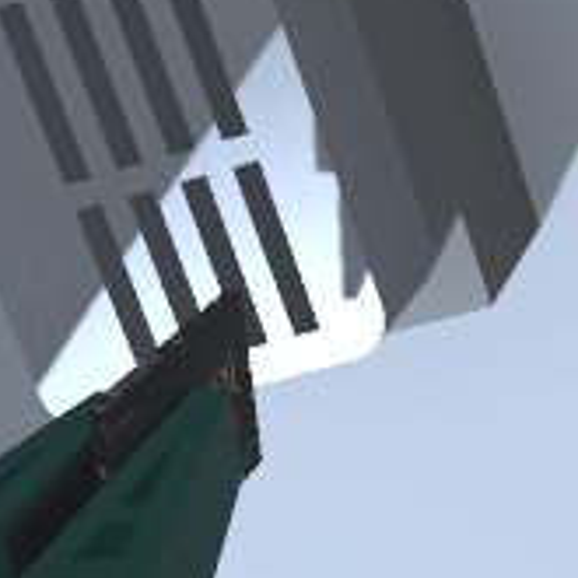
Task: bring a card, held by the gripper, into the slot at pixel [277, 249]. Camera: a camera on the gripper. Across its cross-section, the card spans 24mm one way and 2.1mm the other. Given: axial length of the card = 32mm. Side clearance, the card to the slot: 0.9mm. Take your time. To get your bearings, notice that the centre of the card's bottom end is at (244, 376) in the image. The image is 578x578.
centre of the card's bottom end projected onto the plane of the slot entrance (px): (300, 319)
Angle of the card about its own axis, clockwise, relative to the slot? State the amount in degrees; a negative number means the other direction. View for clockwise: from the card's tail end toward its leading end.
+16
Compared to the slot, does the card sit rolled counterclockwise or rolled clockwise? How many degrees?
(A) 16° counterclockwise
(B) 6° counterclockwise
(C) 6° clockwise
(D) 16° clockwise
D
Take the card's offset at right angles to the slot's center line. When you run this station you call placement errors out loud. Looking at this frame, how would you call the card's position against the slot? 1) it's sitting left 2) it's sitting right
2
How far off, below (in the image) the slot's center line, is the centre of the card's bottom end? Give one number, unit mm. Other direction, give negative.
+10
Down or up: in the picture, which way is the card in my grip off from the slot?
down
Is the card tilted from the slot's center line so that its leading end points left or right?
right
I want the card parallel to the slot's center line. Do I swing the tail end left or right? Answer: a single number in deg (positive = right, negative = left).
+5
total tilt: 7°
